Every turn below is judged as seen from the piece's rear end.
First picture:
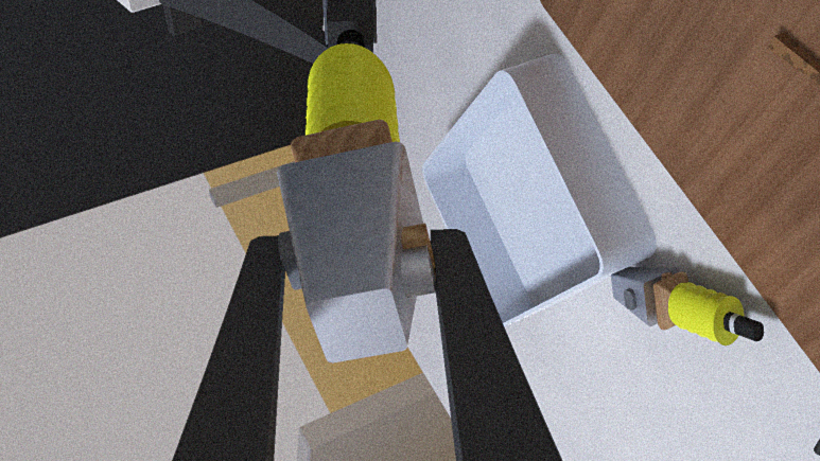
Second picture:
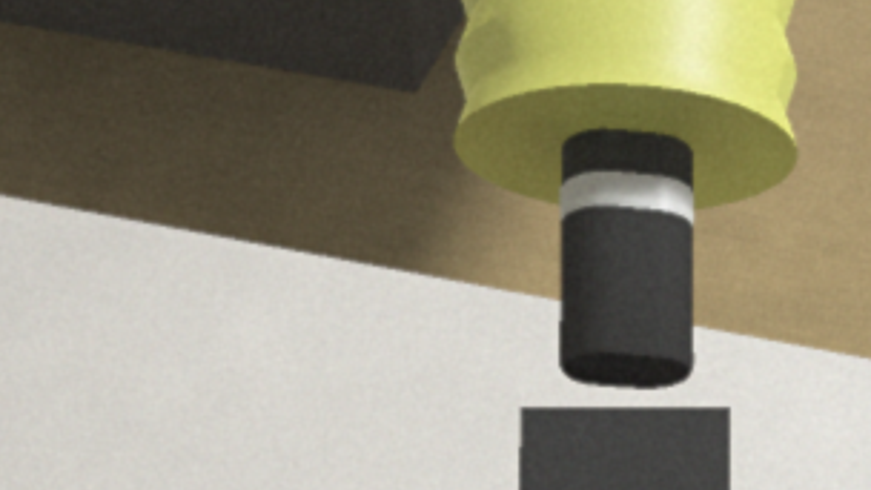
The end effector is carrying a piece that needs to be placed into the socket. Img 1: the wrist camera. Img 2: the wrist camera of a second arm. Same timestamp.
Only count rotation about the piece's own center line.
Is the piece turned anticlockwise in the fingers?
Yes
